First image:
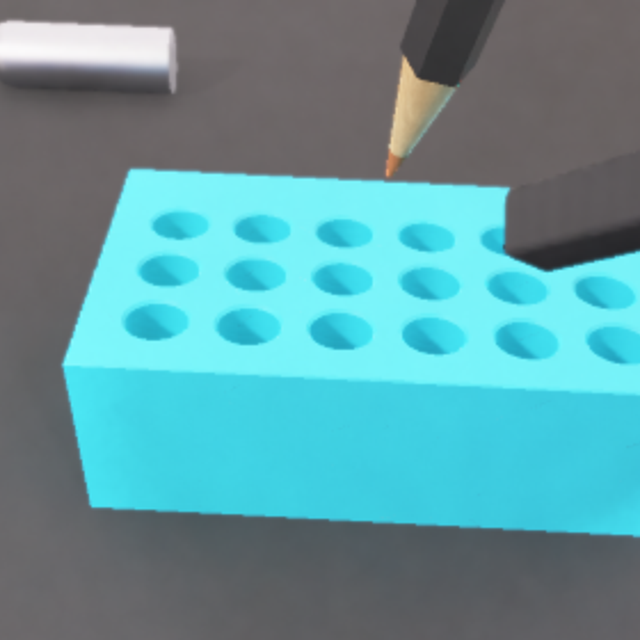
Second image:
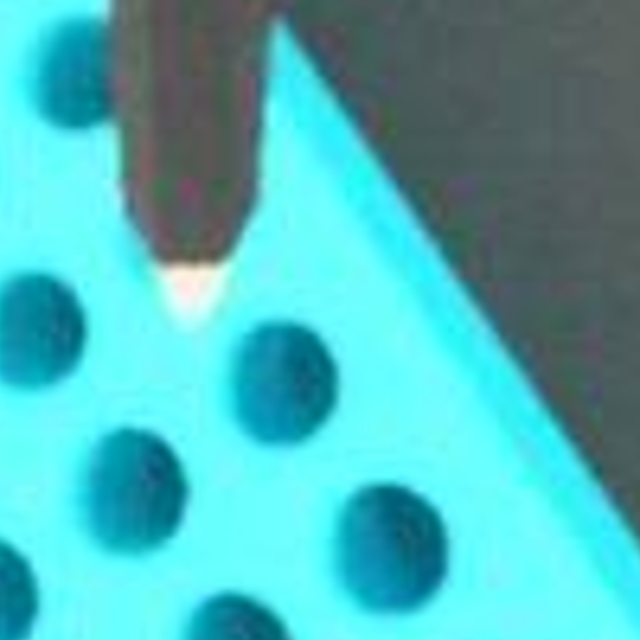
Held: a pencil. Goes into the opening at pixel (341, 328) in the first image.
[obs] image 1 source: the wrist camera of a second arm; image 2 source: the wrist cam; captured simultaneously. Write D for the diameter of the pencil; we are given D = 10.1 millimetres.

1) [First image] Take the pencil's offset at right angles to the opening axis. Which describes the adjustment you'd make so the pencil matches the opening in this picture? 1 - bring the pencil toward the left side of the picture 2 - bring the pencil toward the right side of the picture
1
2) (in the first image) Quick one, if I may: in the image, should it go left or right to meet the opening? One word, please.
left
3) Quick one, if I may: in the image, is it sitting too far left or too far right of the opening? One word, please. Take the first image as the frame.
right
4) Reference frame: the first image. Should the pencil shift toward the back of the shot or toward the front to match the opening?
Toward the back
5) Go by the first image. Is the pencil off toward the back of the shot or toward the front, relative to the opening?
Toward the front
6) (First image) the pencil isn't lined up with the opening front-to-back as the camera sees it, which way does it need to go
back, away from the camera
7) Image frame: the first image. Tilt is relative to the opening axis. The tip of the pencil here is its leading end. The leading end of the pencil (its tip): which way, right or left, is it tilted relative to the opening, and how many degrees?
Left, 12°
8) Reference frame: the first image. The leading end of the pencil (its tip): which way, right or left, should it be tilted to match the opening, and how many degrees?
Right, 12°
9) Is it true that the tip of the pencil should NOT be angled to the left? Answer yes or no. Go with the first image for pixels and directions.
yes
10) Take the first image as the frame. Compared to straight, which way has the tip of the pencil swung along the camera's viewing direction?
Away from the camera
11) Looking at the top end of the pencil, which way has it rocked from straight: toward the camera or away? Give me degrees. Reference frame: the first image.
Toward the camera, 22°
